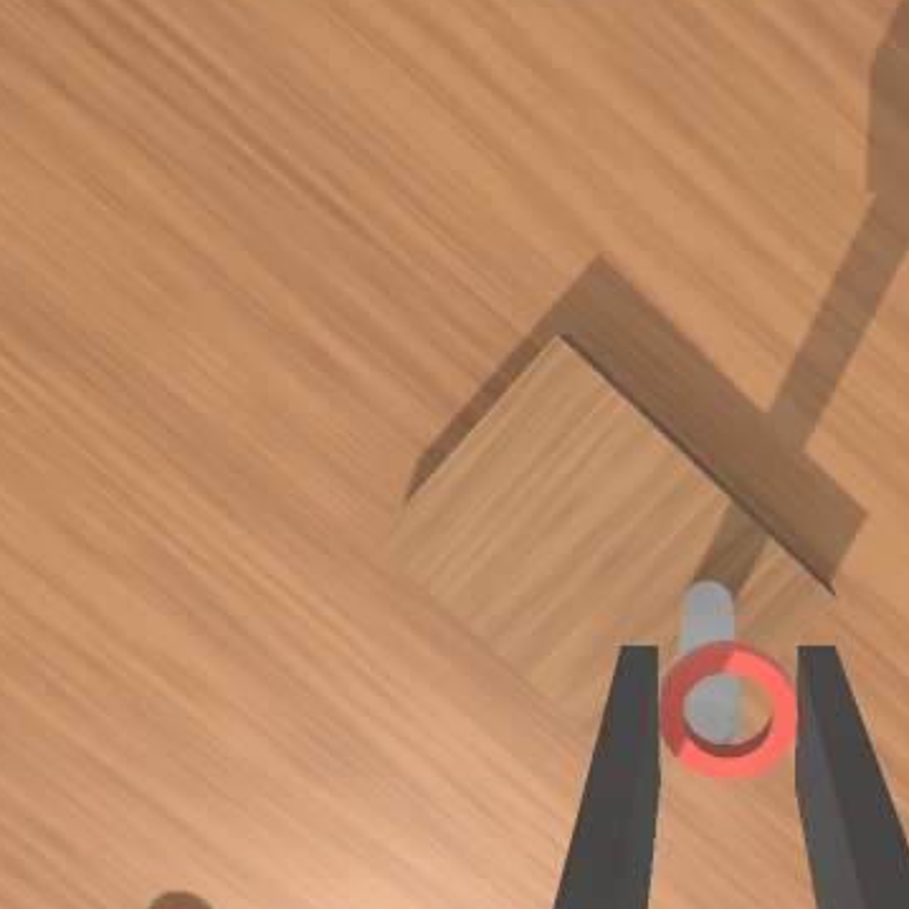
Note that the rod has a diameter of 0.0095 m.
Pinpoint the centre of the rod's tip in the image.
(706, 722)
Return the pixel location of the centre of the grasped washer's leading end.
(726, 703)
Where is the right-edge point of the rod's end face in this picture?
(732, 722)
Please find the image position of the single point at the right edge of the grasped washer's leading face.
(794, 703)
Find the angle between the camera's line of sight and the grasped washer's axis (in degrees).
22°
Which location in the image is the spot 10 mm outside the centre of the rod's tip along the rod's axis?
(706, 754)
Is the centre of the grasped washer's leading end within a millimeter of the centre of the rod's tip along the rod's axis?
Yes
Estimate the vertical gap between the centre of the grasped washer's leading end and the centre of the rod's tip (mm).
0.1 mm
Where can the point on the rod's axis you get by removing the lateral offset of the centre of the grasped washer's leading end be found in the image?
(706, 722)
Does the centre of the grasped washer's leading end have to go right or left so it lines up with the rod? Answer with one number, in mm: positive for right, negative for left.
-2.7
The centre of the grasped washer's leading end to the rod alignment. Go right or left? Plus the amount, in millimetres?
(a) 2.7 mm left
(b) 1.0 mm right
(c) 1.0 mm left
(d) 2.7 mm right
a
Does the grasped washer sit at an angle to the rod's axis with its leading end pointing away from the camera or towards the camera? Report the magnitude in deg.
0°
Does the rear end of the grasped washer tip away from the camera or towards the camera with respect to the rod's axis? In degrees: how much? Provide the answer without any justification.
0°
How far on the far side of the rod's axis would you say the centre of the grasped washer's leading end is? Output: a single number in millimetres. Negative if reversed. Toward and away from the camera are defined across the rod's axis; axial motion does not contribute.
-2.7
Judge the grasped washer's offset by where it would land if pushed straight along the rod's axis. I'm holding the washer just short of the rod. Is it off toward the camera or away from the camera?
It's off toward the camera.
